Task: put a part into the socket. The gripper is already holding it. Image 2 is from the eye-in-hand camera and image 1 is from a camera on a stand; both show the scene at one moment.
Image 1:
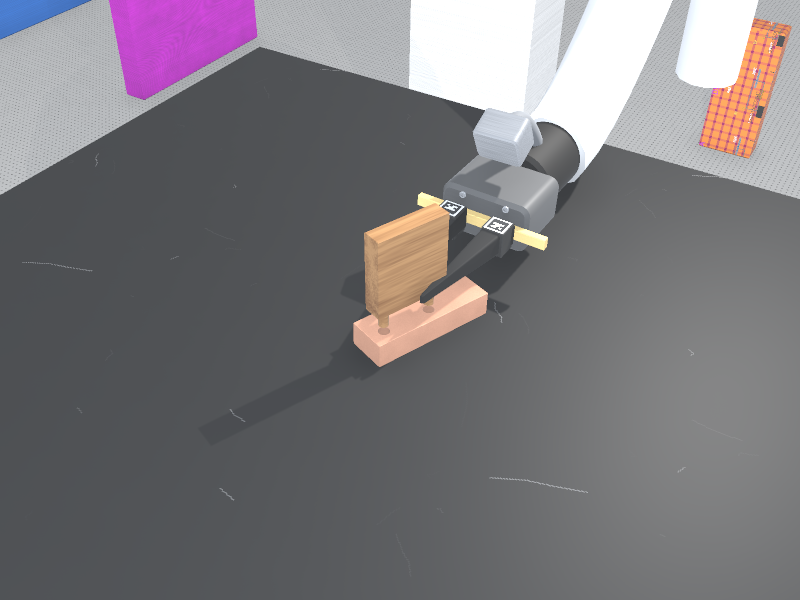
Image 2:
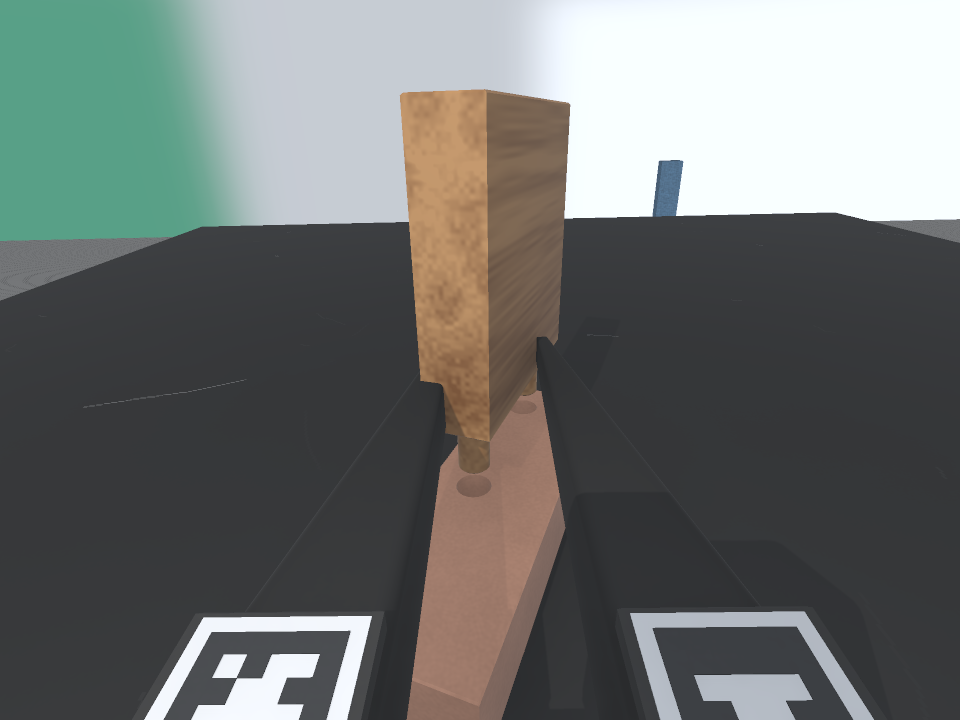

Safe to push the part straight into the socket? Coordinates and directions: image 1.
Yes. It's lined up and straight, so push it straight in.
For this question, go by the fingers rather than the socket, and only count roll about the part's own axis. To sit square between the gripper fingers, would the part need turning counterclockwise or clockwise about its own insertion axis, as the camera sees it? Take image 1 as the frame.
Counterclockwise
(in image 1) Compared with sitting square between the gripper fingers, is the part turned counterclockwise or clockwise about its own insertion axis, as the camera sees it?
Clockwise
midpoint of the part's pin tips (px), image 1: [406, 313]
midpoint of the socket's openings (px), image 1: [406, 320]
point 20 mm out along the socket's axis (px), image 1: [407, 296]
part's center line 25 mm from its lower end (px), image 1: [406, 283]
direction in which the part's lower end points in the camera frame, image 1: [0.00, 0.77, 0.64]
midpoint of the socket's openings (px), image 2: [501, 441]
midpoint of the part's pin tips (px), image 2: [502, 423]
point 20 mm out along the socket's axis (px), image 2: [500, 371]
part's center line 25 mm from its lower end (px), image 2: [502, 330]
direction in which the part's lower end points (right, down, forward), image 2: [0.01, 0.91, 0.42]
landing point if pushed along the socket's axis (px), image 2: [502, 441]
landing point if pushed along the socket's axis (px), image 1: [406, 320]
